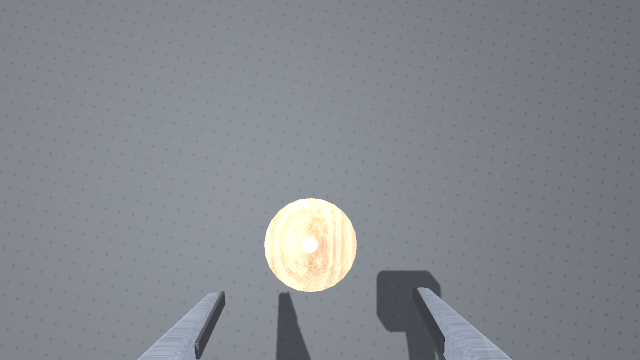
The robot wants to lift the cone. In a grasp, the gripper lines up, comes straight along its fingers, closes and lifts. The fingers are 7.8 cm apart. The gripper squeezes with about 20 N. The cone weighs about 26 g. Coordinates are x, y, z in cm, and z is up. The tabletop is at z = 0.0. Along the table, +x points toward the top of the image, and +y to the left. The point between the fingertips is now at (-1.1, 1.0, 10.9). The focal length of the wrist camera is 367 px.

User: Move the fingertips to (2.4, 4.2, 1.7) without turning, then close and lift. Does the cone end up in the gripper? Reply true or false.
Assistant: false

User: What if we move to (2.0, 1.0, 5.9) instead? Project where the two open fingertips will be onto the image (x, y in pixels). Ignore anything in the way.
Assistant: (249, 226) and (388, 223)
